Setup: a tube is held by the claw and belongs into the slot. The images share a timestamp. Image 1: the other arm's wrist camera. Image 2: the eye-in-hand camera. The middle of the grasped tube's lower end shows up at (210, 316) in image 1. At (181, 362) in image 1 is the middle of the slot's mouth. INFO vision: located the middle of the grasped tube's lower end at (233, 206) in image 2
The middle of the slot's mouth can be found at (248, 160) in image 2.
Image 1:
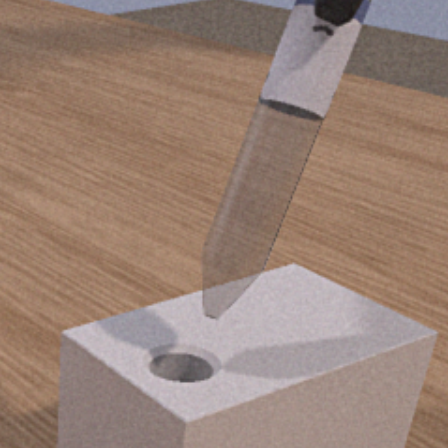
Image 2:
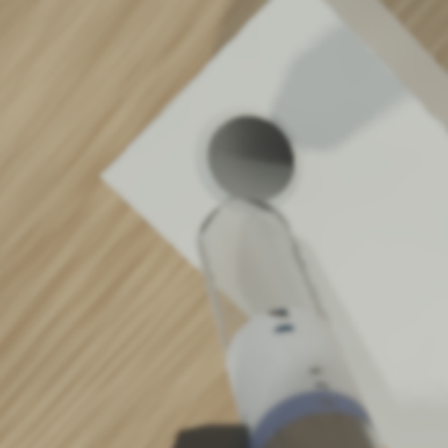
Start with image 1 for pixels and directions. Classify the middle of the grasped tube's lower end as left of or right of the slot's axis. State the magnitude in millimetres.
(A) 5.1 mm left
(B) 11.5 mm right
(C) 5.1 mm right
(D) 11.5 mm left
C

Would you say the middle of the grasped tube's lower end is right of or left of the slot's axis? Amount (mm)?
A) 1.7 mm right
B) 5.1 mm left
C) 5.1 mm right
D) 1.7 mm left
C

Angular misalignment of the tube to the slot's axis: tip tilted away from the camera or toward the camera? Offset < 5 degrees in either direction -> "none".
Toward

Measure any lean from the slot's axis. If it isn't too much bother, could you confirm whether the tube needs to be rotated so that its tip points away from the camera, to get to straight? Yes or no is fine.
Yes

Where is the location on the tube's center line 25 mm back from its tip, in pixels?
(253, 205)

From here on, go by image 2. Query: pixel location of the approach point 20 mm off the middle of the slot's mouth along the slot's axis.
(214, 183)

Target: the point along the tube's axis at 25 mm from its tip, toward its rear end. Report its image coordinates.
(258, 281)

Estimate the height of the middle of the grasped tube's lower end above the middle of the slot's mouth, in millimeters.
12.1

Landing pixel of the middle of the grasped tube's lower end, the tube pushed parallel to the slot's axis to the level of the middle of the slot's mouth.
(252, 191)

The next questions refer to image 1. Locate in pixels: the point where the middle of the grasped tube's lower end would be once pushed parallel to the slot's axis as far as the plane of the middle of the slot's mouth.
(204, 364)

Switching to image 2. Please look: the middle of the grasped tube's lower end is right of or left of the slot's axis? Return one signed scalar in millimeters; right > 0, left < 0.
0.2
